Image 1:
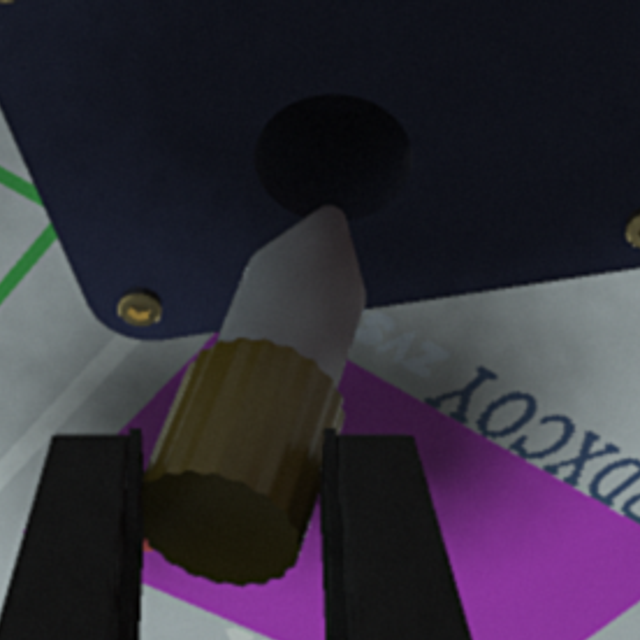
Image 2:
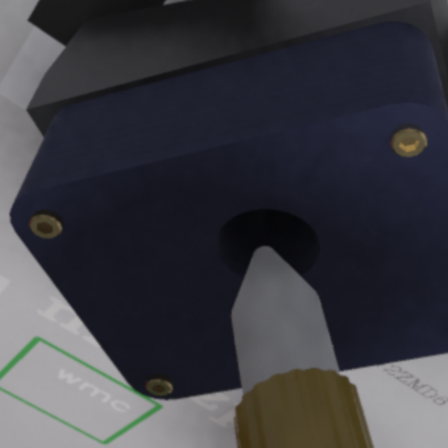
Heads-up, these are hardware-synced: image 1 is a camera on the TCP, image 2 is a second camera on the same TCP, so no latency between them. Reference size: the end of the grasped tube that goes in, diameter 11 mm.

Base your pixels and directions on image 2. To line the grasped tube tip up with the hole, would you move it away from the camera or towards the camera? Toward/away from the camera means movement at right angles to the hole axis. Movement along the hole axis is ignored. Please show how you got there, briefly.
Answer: Image 2: tip at [263, 253], hole at [267, 247]
Image 1: tip at [331, 217], hole at [333, 160]
Let g be the gap along the axis, d the offset away from image 2's camera, and s the offset to the right in image 2
s ≈ -0.5 mm
In image 2 it looks 0.9 mm out along the axis: 0.72 g + 0.7 d = 0.9
In image 1 it looks 5.1 mm out along the axis: 0.62 g - 0.78 d - 0.1 s = 5.1
Solving: g = 4.3 mm, d = -3.1 mm
=> away
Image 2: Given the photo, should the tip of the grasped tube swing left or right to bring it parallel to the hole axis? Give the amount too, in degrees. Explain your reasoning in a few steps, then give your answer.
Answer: Tip at [263, 253]
20 mm back along its center line: [290, 380]
If it were straight, that would be at [254, 384]
The difference has a component of 36.1 px right
At about 8.92 px/mm, that's 36.1 / 8.92 = 4.0 mm
Its rear end leans asin(4.0 / 20) = 12° that way, so its tip points left
=> right, 12 degrees
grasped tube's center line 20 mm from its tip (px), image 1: [275, 368]
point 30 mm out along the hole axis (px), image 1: [321, 395]
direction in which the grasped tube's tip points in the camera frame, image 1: [0.28, -0.76, 0.59]
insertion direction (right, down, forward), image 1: [0.07, -0.78, 0.62]
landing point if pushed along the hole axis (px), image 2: [265, 231]
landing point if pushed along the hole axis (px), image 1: [332, 187]
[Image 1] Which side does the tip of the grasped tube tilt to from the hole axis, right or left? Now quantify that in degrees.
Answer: right, 12 degrees
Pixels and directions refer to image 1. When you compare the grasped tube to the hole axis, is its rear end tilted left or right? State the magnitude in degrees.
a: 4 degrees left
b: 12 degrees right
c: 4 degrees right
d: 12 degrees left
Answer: d
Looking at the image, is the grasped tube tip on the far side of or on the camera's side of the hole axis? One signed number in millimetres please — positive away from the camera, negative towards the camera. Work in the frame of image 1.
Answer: 3.1
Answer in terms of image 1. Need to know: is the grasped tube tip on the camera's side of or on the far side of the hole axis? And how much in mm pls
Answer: far side, 3.1 mm
